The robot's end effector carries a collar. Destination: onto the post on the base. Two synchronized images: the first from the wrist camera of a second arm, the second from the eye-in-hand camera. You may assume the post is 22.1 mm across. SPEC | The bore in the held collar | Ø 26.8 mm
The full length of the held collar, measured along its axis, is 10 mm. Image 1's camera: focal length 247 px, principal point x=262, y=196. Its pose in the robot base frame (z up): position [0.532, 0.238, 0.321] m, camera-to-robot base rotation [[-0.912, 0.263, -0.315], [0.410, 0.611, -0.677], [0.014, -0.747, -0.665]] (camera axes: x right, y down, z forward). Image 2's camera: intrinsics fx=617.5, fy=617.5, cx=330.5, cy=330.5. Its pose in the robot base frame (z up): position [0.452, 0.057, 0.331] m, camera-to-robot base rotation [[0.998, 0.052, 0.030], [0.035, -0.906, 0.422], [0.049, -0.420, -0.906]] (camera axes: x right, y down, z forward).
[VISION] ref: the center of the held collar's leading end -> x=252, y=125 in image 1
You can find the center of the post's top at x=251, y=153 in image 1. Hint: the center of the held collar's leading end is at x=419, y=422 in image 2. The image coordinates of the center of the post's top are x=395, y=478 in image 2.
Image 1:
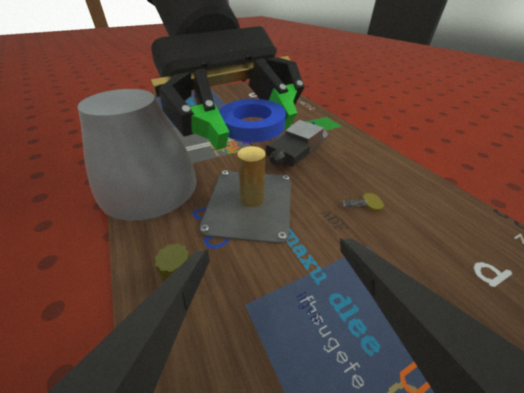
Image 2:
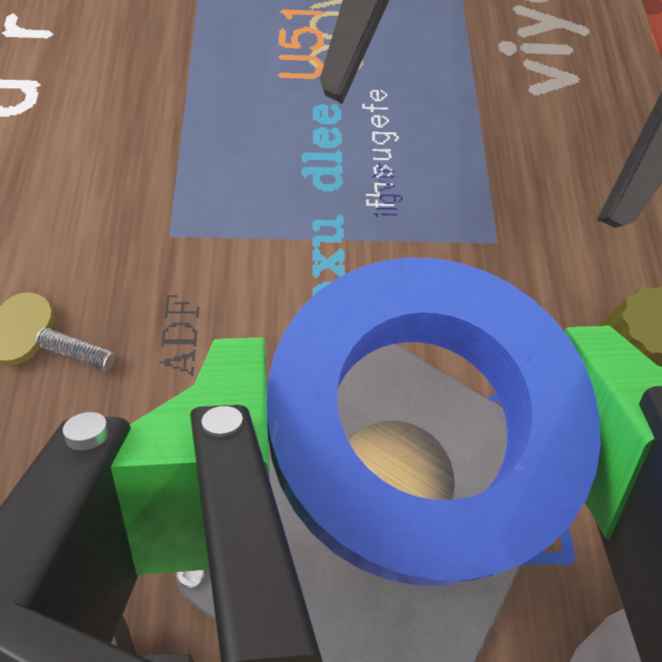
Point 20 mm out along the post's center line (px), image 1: x=251, y=130
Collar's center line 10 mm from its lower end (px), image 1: x=252, y=112
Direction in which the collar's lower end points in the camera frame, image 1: [0.00, 0.72, 0.69]
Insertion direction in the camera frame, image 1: [-0.01, 0.75, 0.67]
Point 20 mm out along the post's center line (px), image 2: x=414, y=451
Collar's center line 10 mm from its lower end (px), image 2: x=434, y=400
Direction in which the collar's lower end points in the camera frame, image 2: [-0.08, 0.44, 0.89]
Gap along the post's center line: 24.9 mm
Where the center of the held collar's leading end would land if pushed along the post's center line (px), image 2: x=395, y=460
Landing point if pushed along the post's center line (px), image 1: x=252, y=155

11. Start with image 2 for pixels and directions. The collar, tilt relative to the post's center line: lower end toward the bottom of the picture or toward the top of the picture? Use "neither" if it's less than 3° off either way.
neither

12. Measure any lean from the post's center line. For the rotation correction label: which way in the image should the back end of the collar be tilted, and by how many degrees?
Left, 2°

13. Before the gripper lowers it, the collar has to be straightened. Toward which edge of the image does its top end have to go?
Left

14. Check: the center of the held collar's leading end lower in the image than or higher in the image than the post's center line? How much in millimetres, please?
Higher, 3.2 mm

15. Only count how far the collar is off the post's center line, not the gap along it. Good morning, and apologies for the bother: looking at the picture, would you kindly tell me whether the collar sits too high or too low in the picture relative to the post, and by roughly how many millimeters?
Too high, by 3.2 mm

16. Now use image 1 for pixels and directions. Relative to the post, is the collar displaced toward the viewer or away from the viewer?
Toward the viewer

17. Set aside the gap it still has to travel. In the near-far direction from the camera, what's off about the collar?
It's too near the camera.
